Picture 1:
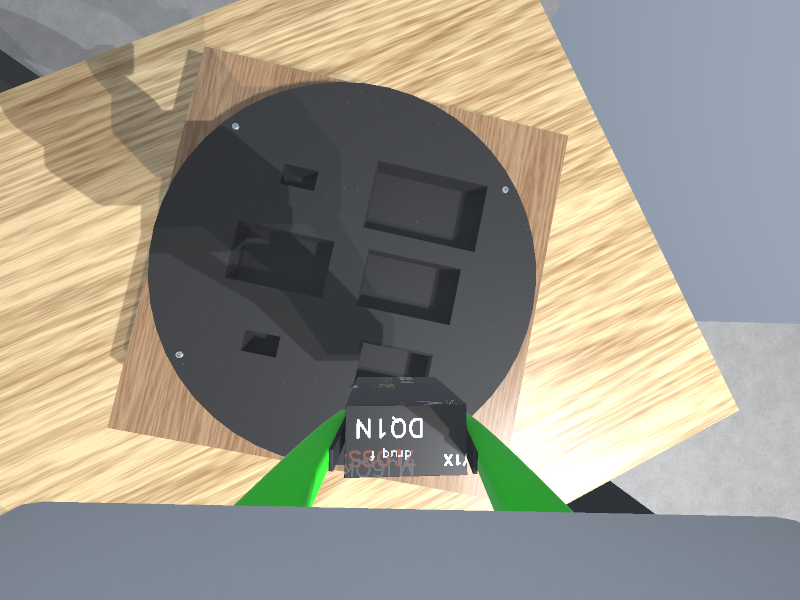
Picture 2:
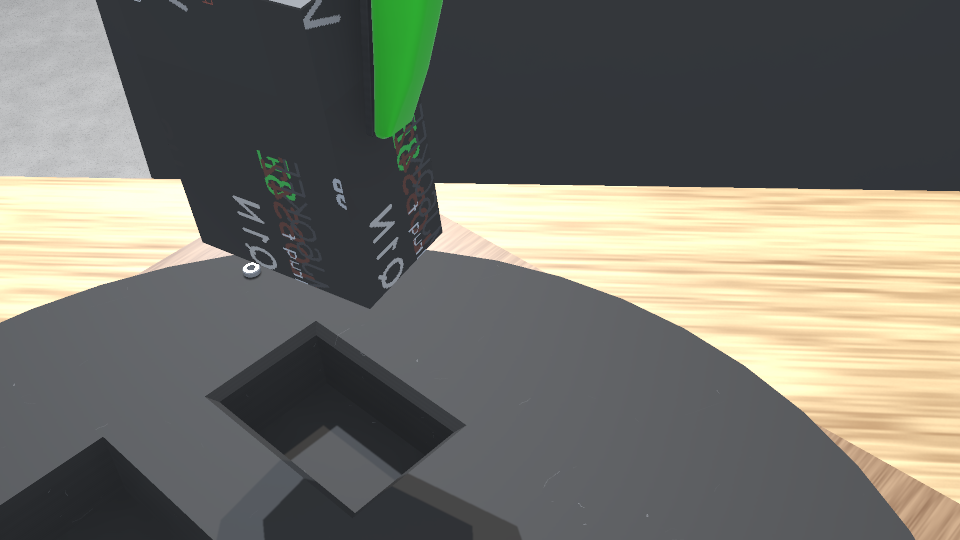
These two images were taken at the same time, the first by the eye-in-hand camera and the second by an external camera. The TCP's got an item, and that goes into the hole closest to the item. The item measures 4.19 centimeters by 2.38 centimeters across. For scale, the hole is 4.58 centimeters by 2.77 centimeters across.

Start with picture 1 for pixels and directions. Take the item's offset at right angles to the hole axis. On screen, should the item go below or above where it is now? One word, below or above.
above
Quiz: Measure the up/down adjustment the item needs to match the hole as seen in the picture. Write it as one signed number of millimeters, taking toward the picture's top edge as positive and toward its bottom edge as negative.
+8.2 mm
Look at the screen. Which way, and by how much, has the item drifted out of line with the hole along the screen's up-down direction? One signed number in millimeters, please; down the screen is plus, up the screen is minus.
+8.2 mm
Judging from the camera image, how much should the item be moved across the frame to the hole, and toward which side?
1.1 mm toward the left
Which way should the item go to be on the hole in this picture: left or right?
left
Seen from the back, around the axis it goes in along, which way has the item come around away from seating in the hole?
Counterclockwise
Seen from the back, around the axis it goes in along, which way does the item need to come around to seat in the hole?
Clockwise
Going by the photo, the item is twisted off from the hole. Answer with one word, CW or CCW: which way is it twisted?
CCW
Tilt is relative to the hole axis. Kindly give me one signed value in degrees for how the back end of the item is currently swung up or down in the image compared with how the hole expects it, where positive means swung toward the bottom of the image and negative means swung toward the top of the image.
-3°
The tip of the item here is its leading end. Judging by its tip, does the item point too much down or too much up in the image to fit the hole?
down
